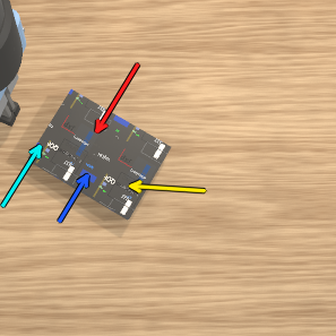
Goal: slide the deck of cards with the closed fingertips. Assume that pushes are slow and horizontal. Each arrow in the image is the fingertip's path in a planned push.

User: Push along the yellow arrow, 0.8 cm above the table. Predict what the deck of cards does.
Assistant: It slides, and turns clockwise by about 10° (seen from above).

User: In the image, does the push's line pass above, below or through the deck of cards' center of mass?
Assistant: Below it

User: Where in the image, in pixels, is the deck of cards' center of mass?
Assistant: (99, 154)

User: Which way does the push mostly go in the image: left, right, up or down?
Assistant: left

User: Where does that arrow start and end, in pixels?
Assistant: From (204, 190) to (130, 185)
